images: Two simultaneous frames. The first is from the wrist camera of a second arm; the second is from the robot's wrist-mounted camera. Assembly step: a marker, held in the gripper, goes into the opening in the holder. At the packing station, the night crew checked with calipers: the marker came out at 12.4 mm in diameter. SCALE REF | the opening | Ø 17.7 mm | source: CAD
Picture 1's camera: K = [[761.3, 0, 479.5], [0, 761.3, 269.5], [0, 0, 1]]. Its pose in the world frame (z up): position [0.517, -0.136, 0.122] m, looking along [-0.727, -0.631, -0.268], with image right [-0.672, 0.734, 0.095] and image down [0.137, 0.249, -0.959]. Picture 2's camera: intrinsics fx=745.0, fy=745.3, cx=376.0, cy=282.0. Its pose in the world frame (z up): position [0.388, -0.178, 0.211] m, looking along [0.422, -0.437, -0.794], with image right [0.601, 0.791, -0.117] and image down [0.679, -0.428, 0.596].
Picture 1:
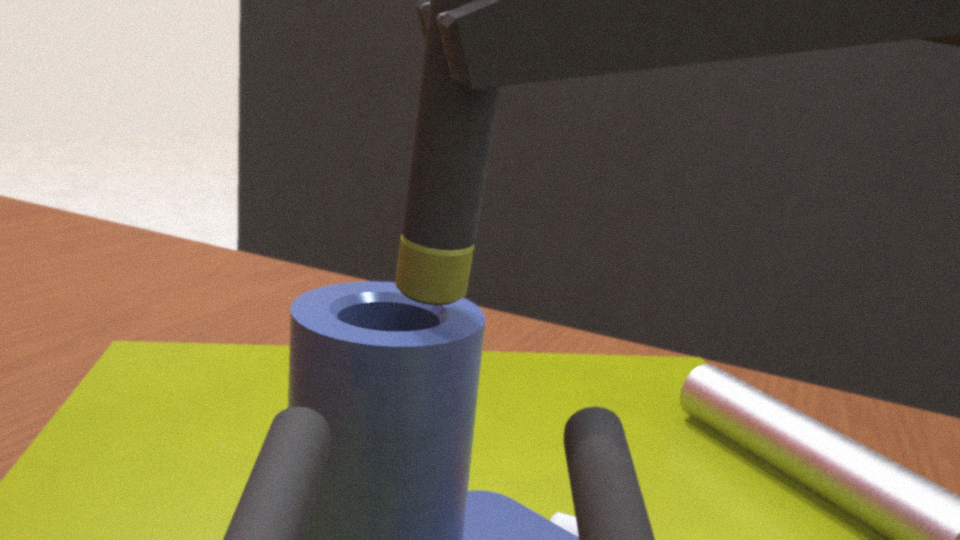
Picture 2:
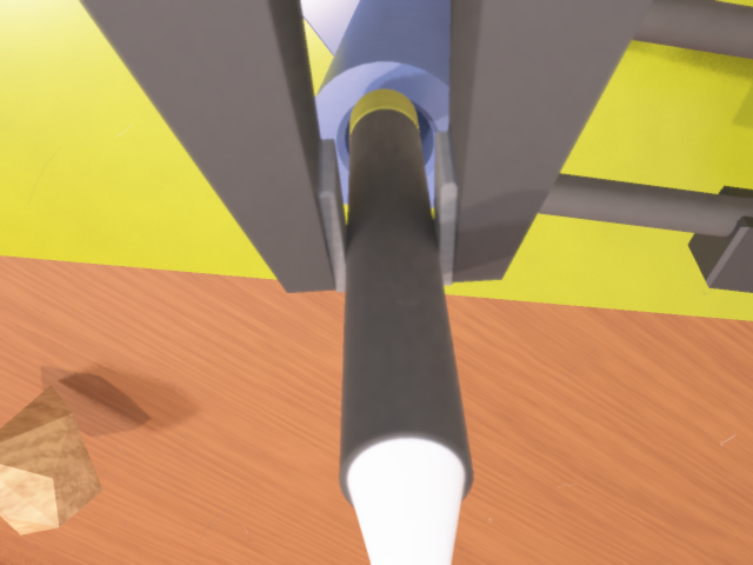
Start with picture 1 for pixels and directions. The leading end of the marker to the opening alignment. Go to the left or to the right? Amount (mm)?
left, 6.8 mm

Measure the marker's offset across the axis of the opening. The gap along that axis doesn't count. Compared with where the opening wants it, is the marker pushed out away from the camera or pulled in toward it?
Pushed out

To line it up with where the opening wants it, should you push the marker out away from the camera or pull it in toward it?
Pull in

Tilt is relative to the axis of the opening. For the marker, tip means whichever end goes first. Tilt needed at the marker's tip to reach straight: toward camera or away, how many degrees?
Toward, 7.4°

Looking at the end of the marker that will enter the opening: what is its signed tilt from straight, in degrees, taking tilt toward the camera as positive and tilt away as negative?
-7.4°

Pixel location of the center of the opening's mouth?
x=389, y=310

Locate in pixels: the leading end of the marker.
x=430, y=291

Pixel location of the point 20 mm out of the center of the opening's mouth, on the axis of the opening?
x=397, y=196

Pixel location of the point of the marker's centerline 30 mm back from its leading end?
x=454, y=122

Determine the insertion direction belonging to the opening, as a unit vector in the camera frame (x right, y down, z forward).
[-0.09, 0.96, 0.27]

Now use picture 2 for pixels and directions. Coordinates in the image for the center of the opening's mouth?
x=388, y=144

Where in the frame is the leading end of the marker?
x=383, y=119

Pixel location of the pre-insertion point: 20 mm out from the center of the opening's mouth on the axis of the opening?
x=376, y=196

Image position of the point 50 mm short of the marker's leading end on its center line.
x=392, y=267

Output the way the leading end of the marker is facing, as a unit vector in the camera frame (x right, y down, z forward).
[-0.02, -0.57, 0.82]

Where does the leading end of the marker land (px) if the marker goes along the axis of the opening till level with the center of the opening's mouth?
x=385, y=111

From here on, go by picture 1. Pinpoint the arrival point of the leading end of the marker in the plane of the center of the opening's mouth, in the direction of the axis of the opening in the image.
x=428, y=310
